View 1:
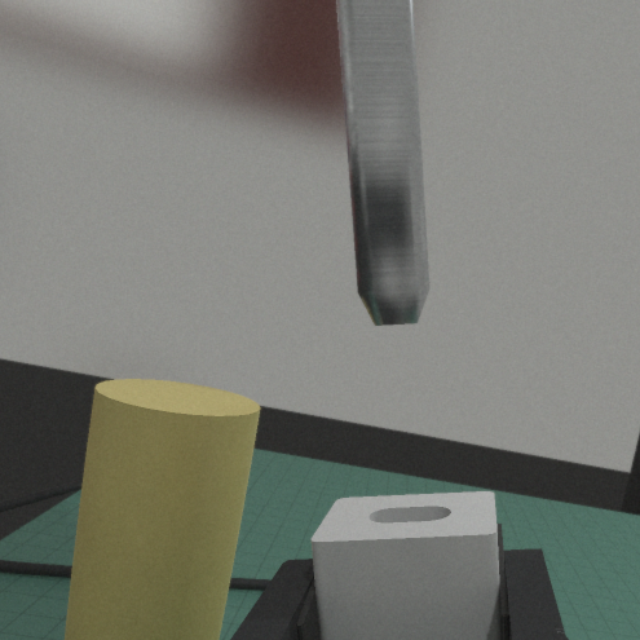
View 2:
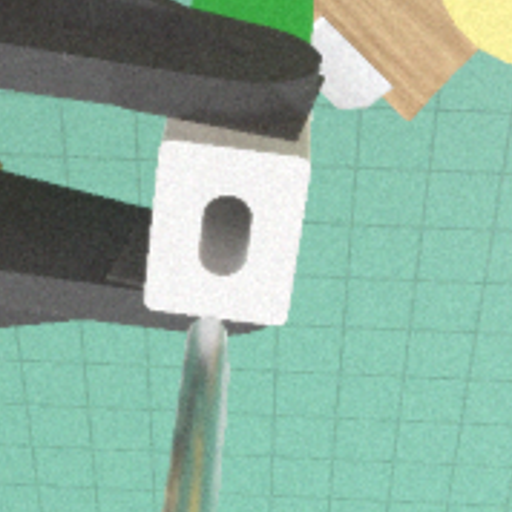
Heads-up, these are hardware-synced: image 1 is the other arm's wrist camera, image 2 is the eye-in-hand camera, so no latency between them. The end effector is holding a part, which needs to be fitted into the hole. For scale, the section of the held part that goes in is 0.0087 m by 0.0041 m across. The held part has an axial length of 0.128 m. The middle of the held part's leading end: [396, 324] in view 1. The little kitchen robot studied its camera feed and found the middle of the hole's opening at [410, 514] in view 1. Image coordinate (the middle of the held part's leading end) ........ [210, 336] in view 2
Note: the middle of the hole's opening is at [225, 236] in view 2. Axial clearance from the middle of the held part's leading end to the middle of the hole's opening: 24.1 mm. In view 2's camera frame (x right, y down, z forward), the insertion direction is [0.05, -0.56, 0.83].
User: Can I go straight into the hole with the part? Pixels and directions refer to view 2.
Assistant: No. Turn the part 10° clockwise, as seen from its tail end. Then guide it straight in.
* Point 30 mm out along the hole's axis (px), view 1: [394, 274]
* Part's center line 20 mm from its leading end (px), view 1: [385, 152]
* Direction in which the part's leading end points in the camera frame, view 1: [0.05, 0.99, 0.15]
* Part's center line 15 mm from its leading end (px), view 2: [201, 413]
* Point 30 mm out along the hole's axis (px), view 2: [209, 367]
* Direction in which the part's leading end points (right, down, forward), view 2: [0.05, -0.56, 0.83]
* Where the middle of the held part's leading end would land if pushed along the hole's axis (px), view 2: [223, 234]
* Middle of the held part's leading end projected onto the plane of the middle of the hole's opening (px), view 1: [408, 514]

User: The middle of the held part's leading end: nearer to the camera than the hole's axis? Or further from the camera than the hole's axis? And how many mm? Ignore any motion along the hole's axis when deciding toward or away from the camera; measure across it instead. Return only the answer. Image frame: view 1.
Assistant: 0.2 mm nearer
